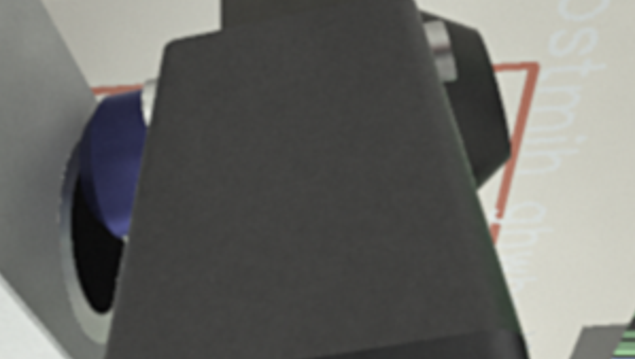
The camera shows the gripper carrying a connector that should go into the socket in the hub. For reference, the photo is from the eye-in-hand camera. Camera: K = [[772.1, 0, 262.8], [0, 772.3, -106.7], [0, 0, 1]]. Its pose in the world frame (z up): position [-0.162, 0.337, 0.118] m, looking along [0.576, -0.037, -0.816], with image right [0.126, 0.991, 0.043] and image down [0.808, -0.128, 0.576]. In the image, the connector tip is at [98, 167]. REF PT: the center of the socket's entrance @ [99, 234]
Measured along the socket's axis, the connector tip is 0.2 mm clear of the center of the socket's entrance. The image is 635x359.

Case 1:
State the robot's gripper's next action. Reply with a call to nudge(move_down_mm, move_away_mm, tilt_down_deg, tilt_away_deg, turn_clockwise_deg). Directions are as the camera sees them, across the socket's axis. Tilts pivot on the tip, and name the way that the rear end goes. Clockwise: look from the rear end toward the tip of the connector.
nudge(7.8, -1.4, 0, 0, 0)
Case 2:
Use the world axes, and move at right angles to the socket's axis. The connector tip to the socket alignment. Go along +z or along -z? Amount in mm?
+z, 7 mm
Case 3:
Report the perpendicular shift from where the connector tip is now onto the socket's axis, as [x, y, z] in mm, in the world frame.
[3.4, 0.4, 7.1]
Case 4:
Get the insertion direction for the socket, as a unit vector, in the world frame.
[0.11, -0.99, 0.00]
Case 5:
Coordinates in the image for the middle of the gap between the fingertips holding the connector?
[335, 94]
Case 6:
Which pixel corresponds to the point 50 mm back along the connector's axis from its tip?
[487, 93]
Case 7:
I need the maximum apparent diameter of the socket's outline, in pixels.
156 px
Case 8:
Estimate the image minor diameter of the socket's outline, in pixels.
54 px
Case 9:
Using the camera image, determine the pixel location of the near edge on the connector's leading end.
[79, 169]
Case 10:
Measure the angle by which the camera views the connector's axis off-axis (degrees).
69°
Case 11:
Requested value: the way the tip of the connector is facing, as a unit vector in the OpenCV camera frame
[-0.97, 0.22, 0.10]
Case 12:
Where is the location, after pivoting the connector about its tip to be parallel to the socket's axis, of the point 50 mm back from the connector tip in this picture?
[487, 93]
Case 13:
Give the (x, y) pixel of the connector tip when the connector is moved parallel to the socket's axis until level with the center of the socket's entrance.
[96, 168]
